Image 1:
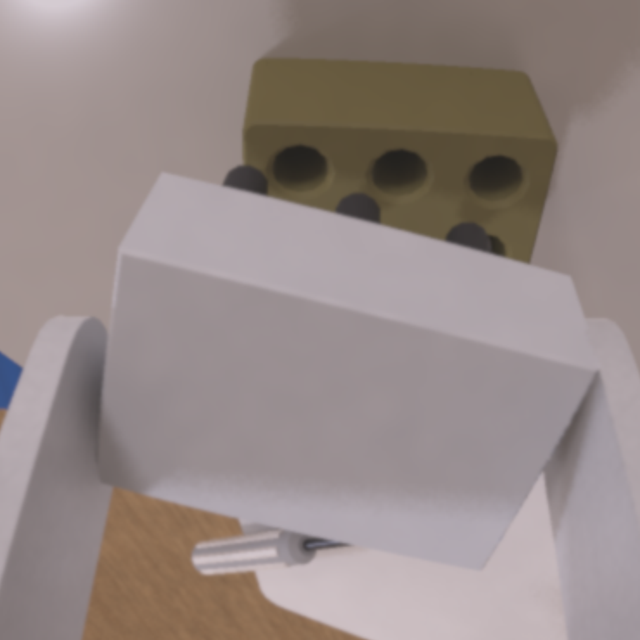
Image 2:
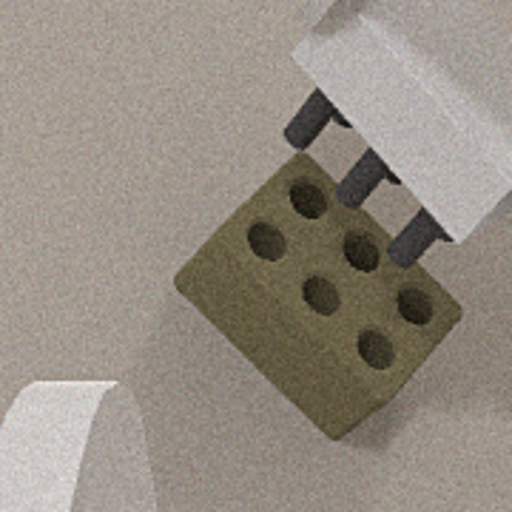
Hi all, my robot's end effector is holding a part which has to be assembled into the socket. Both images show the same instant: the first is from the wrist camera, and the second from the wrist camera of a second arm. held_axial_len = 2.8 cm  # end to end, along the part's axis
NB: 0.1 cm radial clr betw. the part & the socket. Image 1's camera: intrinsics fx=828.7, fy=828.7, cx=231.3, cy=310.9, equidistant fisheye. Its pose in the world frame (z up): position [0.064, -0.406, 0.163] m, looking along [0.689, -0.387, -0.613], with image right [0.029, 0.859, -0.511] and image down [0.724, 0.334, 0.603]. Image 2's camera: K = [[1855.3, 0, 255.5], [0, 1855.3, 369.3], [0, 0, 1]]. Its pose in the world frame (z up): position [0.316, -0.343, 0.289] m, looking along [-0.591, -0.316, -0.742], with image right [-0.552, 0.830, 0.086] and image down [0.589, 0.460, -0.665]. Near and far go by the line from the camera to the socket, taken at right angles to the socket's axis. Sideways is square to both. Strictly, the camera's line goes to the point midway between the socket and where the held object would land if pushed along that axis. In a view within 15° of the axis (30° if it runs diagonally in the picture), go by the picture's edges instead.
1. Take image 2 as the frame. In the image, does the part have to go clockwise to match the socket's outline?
No.
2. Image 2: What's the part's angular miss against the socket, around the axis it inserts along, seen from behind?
11 degrees clockwise
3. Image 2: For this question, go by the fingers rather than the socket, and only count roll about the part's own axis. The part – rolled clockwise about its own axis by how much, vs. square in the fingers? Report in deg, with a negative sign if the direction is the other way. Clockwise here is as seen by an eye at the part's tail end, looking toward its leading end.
+14
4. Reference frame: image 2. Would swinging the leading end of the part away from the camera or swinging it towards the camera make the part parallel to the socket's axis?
Away
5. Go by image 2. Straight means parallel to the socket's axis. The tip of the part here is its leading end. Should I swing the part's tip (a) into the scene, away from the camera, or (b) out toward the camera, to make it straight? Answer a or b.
a
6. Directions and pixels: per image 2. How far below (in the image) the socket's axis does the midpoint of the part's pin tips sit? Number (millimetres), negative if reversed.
-7.0
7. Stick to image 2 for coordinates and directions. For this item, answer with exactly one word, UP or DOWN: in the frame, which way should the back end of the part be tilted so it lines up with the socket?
DOWN
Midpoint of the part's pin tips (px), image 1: (343, 261)
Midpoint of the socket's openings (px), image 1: (395, 216)
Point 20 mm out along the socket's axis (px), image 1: (405, 329)
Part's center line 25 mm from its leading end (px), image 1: (328, 411)
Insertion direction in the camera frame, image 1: [0.09, -0.69, 0.72]
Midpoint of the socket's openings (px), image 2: (343, 272)
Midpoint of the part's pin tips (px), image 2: (370, 184)
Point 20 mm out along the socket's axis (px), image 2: (407, 213)
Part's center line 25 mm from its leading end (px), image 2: (460, 77)
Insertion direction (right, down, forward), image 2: [-0.43, 0.40, 0.81]
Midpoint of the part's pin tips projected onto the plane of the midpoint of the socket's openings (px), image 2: (327, 227)
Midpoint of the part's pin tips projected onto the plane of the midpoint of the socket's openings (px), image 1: (342, 185)
